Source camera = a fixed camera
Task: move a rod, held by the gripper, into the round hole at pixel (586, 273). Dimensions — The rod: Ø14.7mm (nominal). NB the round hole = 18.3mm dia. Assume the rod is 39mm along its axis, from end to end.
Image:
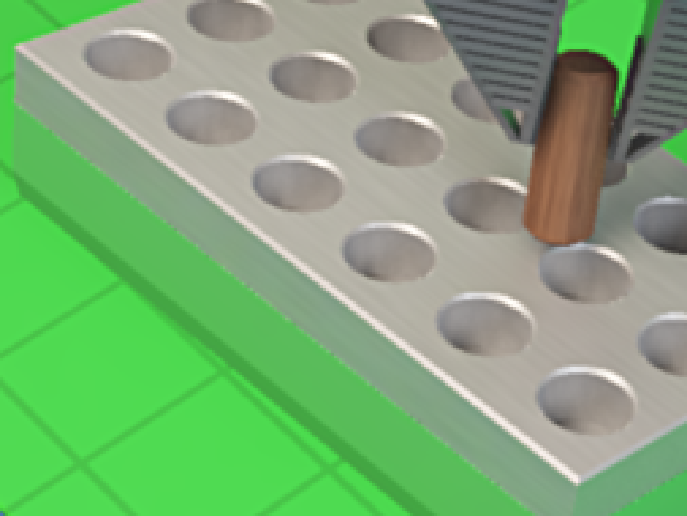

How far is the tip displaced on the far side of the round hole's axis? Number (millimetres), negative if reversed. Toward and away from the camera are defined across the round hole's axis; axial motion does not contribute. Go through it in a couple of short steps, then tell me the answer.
Tip at (556, 232), round hole at (586, 273)
Gap along the axis ≈ 0.8 mm
Pushed straight in, it lands at (556, 236)
Its miss has a component of 31.8 px further from the camera
Scale that way ≈ 3.0 px/mm
Offset = 31.8 / 3.0 = 10.6 mm
Answer: 10.6
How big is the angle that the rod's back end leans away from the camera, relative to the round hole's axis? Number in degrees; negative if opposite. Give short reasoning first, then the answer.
Tip at (556, 232)
30 mm back along its center line: (578, 101)
If it were straight, that would be at (577, 110)
The difference has a component of 10.5 px further from the camera
At about 2.84 px/mm, that's 10.5 / 2.84 = 3.7 mm
Its back end leans asin(3.7 / 30) = 7° that way, so its tip points nearer to the camera
Answer: 7
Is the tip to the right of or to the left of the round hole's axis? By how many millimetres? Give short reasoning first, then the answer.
Tip at (556, 232), round hole at (586, 273)
Gap along the axis ≈ 0.8 mm
Pushed straight in, it lands at (556, 236)
Its miss has a component of 35.7 px to the left
Scale that way ≈ 5.01 px/mm
Offset = 35.7 / 5.01 = 7.1 mm
Answer: left, 7.1 mm
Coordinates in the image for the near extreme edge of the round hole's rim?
(581, 301)
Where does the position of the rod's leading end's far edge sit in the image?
(559, 219)
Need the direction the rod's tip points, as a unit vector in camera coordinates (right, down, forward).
[-0.17, 0.86, 0.49]
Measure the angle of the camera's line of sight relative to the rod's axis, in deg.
61°
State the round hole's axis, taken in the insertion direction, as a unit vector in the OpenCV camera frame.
[-0.16, 0.79, 0.59]
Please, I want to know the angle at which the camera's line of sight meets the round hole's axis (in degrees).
53°
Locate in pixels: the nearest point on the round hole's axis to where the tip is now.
(586, 270)
